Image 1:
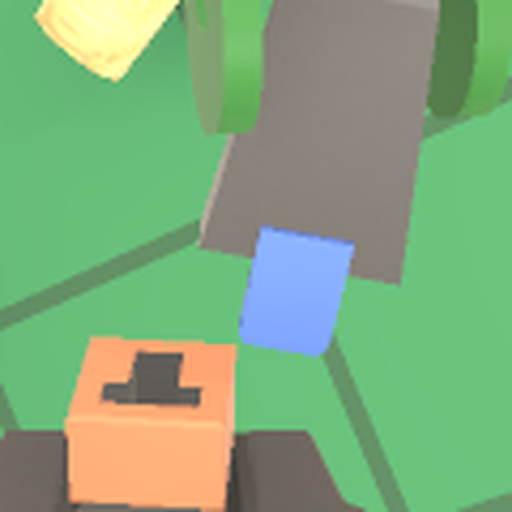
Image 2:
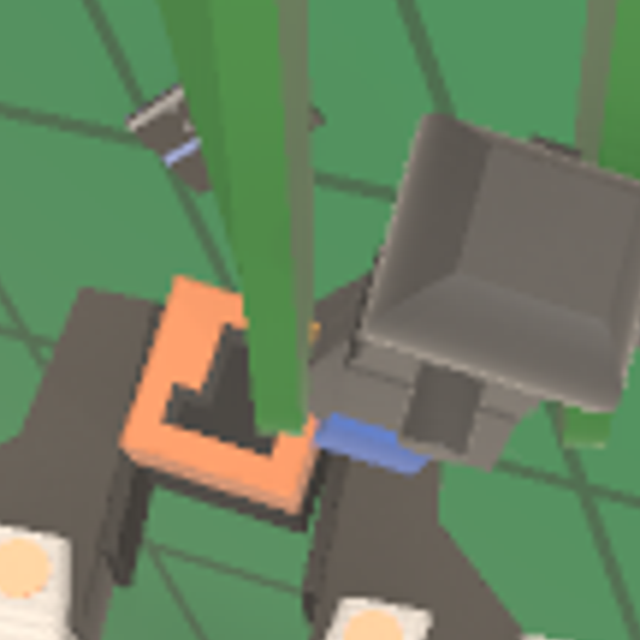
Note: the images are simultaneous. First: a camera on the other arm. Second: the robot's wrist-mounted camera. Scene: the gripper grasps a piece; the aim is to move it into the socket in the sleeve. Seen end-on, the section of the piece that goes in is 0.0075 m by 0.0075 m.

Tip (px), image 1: (280, 332)
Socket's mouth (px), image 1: (154, 378)
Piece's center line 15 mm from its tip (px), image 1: (318, 170)
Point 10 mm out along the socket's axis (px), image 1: (153, 276)
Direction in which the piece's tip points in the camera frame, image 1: [-0.17, 0.86, 0.49]
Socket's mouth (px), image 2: (233, 385)
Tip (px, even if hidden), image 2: (372, 413)
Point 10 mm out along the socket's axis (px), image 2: (223, 359)
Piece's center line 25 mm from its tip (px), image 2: (433, 351)
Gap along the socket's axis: 5.0 mm
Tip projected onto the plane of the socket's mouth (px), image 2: (373, 424)
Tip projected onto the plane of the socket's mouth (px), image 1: (278, 381)
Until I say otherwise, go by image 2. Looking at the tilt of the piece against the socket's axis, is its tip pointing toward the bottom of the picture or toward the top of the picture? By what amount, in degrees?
1° up
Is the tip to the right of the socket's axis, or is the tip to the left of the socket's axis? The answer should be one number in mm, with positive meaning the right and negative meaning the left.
+10.5
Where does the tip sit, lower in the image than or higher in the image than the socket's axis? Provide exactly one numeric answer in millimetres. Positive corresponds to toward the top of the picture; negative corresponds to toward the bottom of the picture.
-2.8
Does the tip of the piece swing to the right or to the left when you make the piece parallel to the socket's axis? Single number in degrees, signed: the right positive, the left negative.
+10
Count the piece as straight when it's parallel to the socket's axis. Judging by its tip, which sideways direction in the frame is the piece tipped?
Left
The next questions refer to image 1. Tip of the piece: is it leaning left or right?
Left.
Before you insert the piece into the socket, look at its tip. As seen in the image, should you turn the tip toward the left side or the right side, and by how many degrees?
The right side, 10 degrees
